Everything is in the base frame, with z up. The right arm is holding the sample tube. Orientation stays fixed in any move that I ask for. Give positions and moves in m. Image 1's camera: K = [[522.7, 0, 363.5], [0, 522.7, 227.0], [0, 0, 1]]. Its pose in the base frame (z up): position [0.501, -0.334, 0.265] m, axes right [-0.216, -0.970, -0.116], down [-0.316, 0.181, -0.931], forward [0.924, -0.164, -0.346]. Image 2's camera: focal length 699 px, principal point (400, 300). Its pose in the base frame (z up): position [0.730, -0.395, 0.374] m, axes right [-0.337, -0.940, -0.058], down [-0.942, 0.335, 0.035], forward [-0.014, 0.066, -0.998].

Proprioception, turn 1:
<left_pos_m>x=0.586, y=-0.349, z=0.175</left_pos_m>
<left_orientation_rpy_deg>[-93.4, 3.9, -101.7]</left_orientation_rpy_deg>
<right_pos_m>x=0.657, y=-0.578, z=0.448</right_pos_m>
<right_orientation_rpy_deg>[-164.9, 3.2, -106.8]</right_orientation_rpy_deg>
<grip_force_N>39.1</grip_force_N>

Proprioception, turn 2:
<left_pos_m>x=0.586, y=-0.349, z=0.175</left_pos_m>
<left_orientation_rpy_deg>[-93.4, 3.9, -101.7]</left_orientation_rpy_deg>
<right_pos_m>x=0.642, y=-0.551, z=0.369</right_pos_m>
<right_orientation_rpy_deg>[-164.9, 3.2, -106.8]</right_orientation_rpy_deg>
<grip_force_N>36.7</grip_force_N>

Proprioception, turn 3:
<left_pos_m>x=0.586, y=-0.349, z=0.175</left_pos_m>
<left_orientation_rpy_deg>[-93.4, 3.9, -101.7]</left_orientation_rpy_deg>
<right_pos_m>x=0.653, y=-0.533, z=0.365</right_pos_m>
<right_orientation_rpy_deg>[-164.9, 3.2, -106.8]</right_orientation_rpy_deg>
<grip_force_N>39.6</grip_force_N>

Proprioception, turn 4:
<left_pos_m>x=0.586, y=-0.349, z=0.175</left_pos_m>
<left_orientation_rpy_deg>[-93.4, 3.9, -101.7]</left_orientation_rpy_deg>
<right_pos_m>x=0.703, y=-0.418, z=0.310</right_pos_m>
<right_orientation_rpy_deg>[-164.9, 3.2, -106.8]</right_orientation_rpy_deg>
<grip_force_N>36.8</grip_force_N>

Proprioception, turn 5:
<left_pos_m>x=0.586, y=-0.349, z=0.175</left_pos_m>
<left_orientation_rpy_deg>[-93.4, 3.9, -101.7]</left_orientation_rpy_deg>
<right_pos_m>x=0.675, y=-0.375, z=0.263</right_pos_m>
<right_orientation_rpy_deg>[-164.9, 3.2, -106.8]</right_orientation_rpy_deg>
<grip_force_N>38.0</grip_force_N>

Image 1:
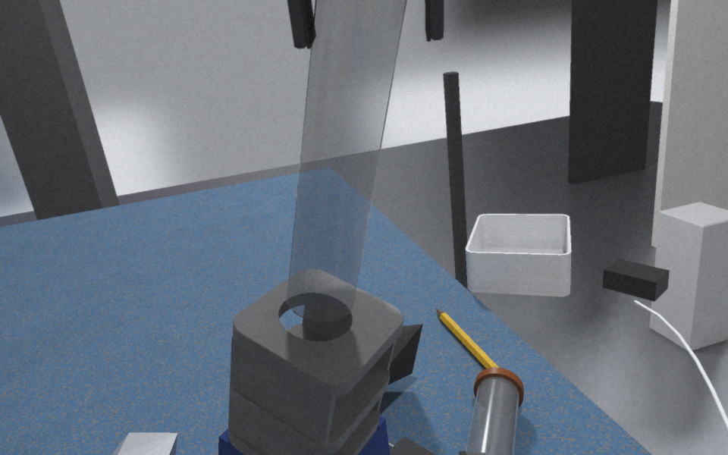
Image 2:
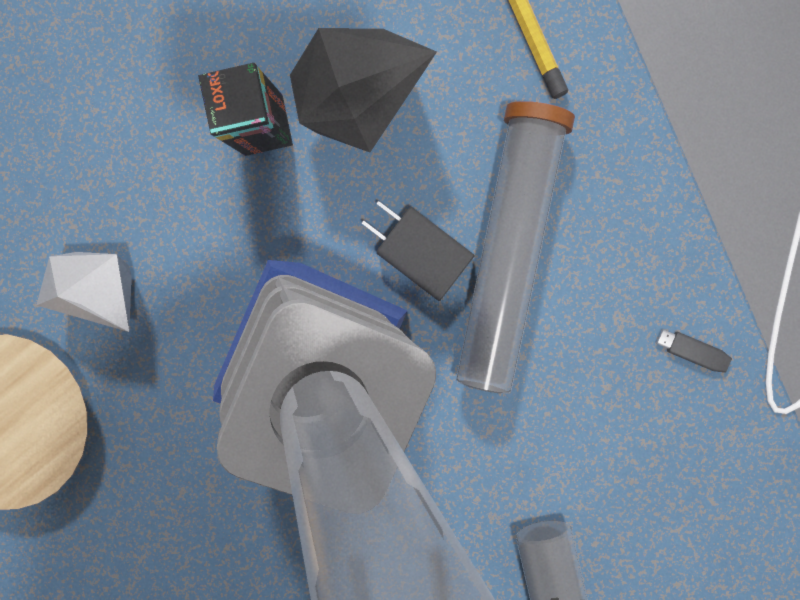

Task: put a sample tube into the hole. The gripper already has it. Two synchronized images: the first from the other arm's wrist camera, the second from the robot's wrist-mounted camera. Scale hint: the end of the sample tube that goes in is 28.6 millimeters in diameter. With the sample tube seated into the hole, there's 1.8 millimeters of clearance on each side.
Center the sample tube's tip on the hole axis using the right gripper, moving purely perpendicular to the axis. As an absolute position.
x=0.675, y=-0.374, z=0.263
